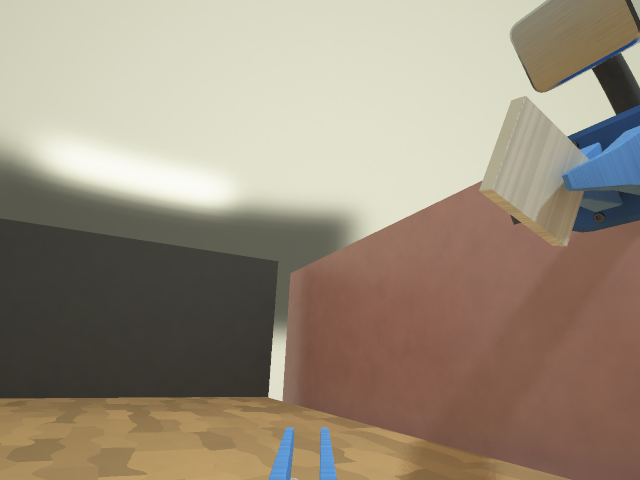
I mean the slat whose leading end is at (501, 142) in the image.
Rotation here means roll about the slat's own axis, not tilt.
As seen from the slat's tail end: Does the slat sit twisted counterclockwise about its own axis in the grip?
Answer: Yes
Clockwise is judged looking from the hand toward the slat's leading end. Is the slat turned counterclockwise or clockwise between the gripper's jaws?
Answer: Counterclockwise
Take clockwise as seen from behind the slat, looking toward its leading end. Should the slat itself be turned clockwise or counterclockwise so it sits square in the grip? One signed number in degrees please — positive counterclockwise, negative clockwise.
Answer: -18
